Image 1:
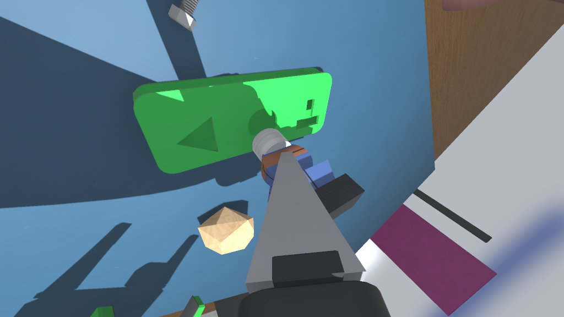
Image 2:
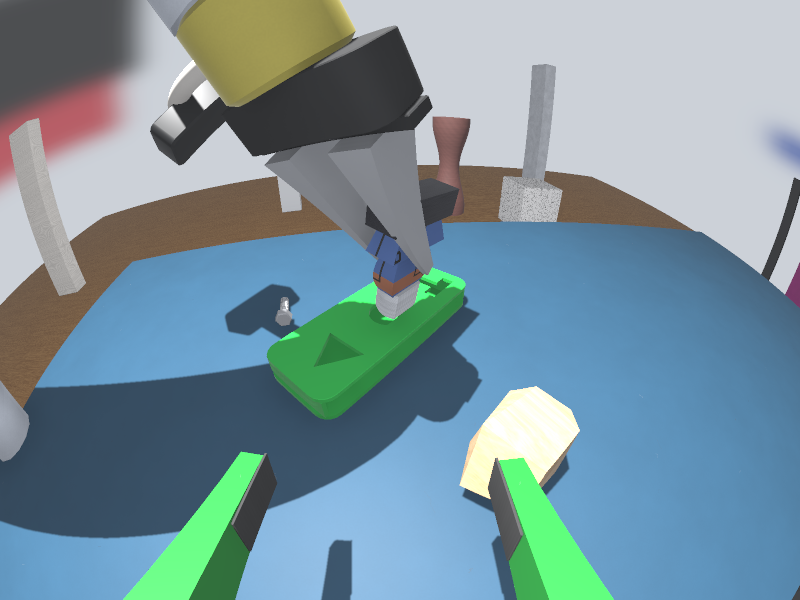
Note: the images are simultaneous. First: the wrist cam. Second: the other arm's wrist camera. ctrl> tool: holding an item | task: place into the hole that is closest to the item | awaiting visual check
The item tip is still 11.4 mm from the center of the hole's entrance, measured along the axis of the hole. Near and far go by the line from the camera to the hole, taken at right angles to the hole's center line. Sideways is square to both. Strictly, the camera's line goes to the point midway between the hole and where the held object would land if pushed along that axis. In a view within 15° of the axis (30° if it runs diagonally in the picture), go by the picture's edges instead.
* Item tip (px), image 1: [265, 140]
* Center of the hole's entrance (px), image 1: [263, 124]
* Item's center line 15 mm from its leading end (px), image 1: [274, 150]
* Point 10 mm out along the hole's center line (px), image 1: [268, 129]
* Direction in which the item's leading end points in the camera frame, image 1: [-0.55, -0.65, 0.53]
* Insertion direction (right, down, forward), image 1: [-0.52, -0.54, 0.66]
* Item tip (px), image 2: [395, 307]
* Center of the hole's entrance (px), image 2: [388, 312]
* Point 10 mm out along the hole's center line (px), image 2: [388, 301]
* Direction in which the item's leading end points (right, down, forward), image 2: [-0.16, 0.76, 0.63]
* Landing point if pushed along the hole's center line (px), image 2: [395, 320]
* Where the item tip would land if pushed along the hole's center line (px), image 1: [259, 134]
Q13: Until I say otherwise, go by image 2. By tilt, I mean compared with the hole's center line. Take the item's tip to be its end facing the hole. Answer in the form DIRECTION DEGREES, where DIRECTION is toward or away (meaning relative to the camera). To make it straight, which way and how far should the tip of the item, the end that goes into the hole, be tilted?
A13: toward 4
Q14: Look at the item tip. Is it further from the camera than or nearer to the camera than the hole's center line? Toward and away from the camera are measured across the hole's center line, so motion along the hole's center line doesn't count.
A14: Nearer
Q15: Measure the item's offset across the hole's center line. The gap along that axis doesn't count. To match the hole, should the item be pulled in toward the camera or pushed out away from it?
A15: Pushed out
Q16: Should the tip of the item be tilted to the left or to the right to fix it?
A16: The tip should be tilted to the right.
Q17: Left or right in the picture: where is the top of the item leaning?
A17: Right
